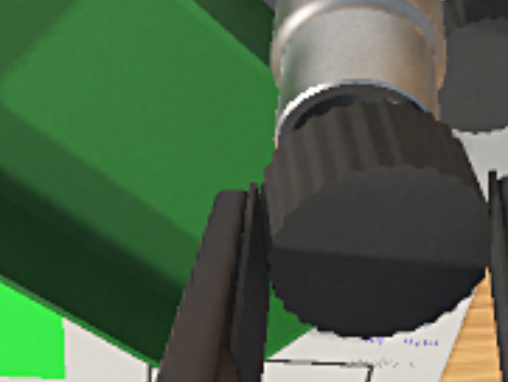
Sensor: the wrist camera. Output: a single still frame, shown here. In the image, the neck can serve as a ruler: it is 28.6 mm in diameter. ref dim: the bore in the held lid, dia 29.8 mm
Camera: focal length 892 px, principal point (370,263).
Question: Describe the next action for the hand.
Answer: Swing the held lid's rear end 9 degrees to the left and 7 degrees away from the viewer, pivoting on its leading end. Shift the held lid 1.4 mm to the left and 1.1 mm toward the viewer. Then push it straight on.

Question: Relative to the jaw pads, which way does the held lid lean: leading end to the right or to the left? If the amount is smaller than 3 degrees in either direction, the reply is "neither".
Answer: Left
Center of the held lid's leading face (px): (366,192)
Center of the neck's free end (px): (357,147)
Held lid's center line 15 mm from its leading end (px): (382,252)
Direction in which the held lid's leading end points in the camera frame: [-0.17, -0.67, 0.72]
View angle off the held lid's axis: 39 degrees
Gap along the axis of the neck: 9.6 mm
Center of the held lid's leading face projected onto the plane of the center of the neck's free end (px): (366,152)
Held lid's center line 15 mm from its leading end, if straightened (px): (366,261)
